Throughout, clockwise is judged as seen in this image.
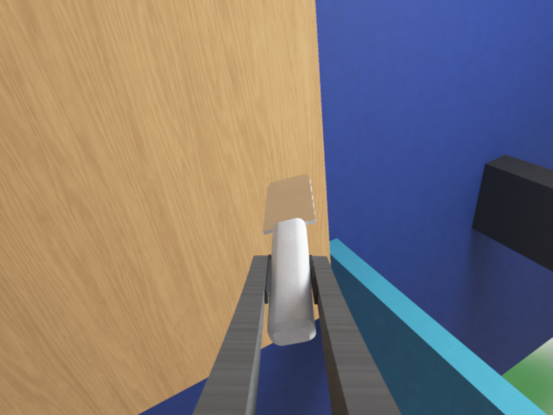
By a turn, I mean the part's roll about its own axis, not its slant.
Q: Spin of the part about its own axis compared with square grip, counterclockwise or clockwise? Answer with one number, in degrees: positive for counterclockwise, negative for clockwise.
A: 15

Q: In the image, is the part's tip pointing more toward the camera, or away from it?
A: Away
